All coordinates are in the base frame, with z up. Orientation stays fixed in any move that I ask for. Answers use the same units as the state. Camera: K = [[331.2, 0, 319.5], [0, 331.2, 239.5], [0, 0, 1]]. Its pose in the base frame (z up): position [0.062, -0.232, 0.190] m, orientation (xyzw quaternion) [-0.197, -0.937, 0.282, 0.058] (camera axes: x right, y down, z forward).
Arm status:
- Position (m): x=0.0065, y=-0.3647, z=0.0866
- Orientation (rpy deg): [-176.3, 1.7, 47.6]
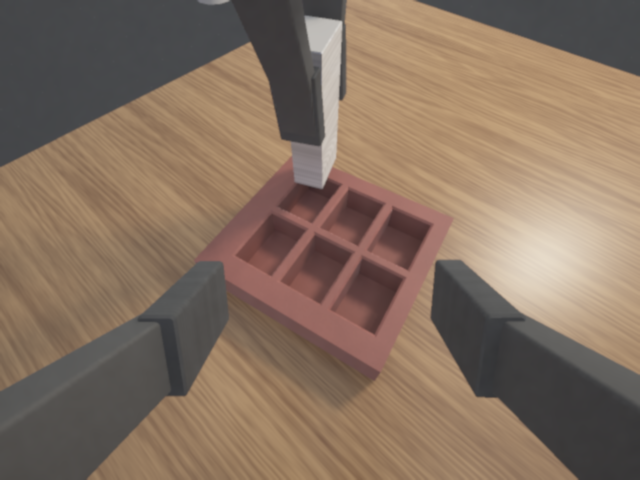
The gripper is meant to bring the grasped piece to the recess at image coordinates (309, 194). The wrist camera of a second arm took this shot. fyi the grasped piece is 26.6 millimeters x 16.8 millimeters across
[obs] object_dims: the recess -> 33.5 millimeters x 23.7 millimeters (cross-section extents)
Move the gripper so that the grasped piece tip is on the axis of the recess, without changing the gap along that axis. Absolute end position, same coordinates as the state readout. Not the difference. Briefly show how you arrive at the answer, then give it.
Now at x=0.0065, y=-0.3647, z=0.0866
Move by x=0.0083, y=0.0091, z=0.0000
x: 0.0065 + 0.0083 = 0.0148
y: -0.3647 + 0.0091 = -0.3556
z: 0.0866 + 0.0000 = 0.0866
Final answer: x=0.0148, y=-0.3556, z=0.0866
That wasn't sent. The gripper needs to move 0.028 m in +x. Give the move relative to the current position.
x=0.0280, y=0.0000, z=0.0000
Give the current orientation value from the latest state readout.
[-176.3, 1.7, 47.6]
